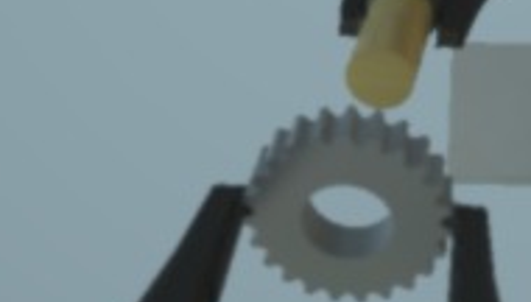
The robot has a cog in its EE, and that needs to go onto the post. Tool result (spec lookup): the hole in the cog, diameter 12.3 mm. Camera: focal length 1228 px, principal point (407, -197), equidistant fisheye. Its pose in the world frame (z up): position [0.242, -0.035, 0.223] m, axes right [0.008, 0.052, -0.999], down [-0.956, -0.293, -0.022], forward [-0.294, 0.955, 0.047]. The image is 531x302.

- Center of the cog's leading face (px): (352, 191)
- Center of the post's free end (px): (379, 79)
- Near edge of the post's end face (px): (389, 50)
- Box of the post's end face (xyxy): [345, 48, 414, 109]
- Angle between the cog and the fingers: 1 deg
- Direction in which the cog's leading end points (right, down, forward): [0.07, -0.29, 0.96]
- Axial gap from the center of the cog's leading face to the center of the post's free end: 25.4 mm
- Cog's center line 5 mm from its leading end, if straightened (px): (345, 212)
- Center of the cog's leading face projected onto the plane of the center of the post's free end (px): (383, 99)
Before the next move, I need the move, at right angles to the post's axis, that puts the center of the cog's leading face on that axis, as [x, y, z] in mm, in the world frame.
[3.6, 0.1, 0.5]
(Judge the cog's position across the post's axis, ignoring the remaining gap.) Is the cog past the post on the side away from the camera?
Yes
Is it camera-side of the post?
No.
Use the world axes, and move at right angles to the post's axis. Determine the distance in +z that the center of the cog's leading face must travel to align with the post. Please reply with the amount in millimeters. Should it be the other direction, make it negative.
0.5
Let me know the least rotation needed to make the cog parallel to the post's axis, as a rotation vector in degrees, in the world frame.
[-5, 0, 0]
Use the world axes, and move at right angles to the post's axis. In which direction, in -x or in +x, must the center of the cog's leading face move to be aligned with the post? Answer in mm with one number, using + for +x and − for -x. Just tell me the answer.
3.6
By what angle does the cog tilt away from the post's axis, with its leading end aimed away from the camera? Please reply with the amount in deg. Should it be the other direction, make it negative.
2
